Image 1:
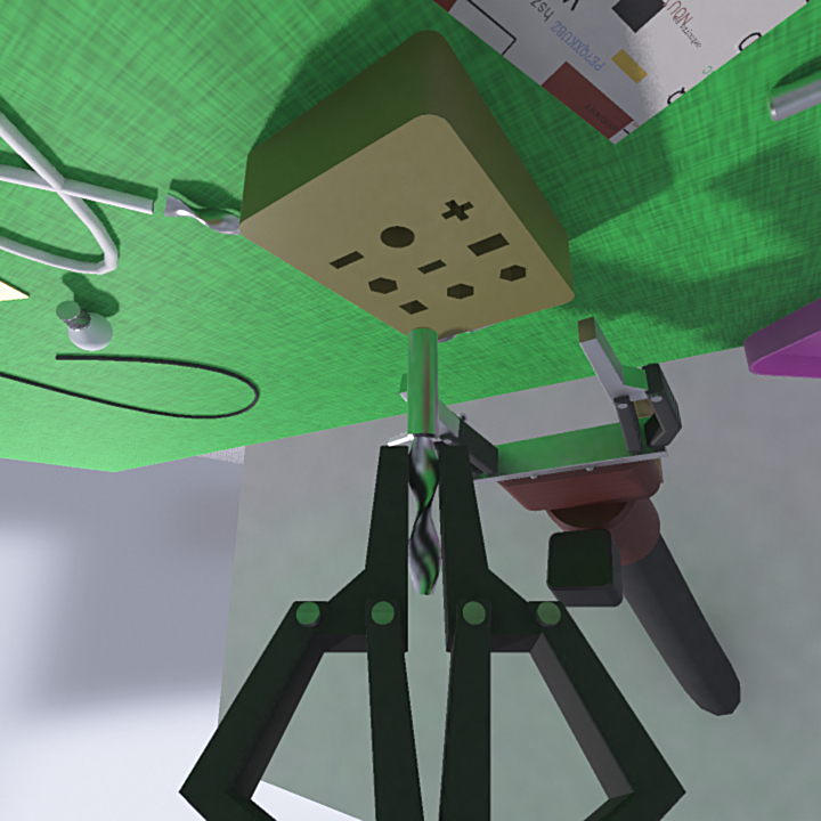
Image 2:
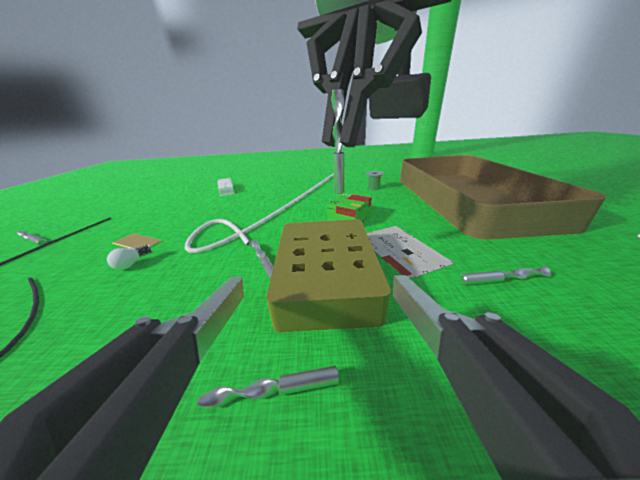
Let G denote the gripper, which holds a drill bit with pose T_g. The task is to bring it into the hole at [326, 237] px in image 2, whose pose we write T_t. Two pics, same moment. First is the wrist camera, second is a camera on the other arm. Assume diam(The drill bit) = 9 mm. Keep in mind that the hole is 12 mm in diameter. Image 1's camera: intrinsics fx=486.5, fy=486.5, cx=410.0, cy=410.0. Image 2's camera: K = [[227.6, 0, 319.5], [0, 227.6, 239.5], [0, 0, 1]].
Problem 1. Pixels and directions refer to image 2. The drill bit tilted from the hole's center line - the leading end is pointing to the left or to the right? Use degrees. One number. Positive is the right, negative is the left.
0
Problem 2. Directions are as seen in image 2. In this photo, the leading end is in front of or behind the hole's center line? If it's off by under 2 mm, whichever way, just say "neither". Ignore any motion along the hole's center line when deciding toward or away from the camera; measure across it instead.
Behind
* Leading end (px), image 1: [422, 332]
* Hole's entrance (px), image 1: [397, 237]
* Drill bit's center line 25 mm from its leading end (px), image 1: [423, 413]
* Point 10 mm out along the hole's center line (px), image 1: [397, 262]
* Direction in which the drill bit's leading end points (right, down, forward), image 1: [0.00, -0.96, 0.29]
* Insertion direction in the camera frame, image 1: [0.00, -0.96, 0.29]
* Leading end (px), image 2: [339, 192]
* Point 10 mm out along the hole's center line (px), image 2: [326, 227]
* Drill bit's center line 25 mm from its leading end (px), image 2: [338, 162]
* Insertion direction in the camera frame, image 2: [0.05, 0.86, 0.50]
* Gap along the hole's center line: 40.6 mm
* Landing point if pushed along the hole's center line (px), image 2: [339, 234]
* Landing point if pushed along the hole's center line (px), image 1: [421, 217]
